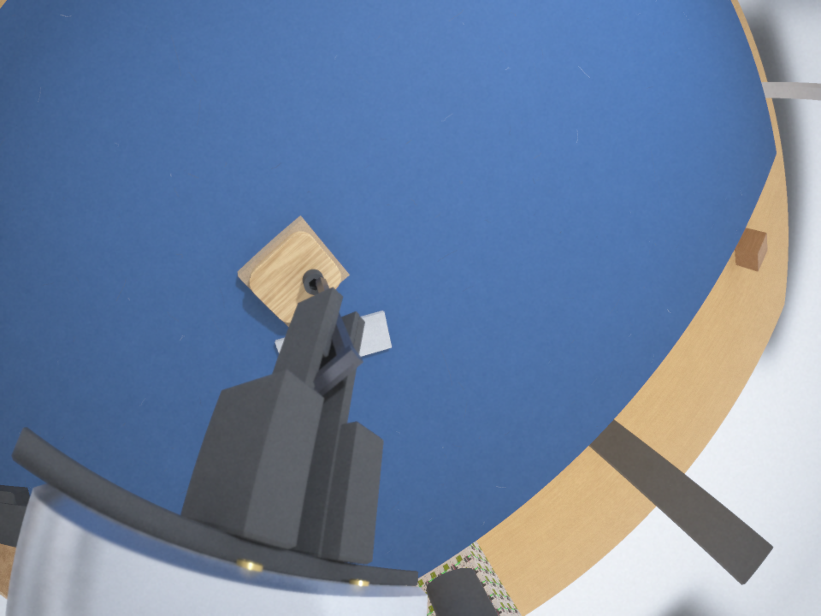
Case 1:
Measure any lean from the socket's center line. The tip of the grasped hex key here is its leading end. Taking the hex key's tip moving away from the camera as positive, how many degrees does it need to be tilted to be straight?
-4.4°
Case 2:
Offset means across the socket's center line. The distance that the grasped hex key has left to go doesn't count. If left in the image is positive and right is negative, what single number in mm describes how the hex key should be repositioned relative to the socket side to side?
+3 mm
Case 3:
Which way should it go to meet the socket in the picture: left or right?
Left
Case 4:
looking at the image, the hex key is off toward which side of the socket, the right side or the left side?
the right side
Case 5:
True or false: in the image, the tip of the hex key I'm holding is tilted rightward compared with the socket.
True
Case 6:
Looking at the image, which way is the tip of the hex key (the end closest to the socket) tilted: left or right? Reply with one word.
right
